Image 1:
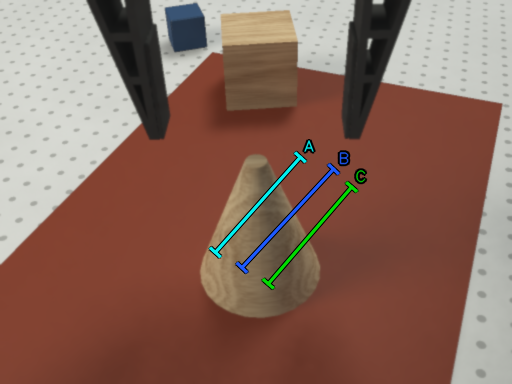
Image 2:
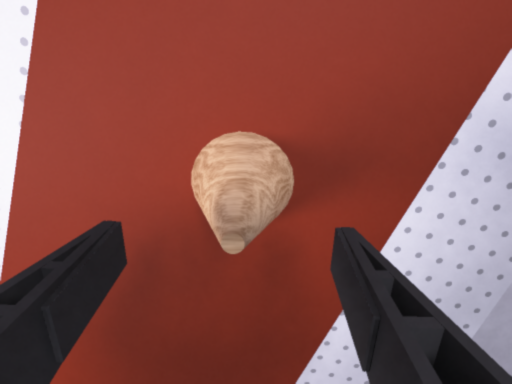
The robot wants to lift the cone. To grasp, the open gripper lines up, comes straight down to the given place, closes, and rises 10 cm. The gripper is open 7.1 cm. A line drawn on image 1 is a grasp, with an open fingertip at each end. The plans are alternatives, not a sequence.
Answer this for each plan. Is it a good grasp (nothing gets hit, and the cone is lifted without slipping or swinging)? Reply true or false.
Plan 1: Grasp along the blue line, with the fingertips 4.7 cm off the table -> false
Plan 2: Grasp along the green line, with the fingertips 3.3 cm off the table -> false
